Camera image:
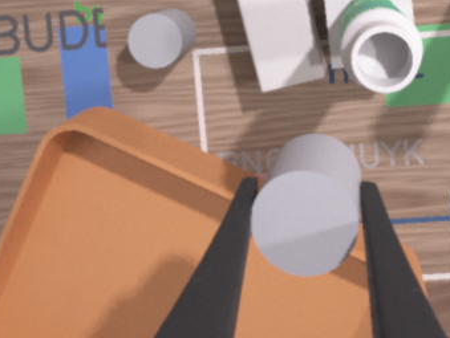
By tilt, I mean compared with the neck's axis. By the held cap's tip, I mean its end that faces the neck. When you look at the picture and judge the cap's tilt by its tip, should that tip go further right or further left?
The tip should go further left.

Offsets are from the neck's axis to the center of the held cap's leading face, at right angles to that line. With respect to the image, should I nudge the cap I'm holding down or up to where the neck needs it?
up

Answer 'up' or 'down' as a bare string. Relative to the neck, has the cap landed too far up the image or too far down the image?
down

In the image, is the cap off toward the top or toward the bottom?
Bottom

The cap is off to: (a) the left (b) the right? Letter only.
a

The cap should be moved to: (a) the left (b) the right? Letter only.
b

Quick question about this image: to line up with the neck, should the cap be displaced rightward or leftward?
It should be displaced rightward.
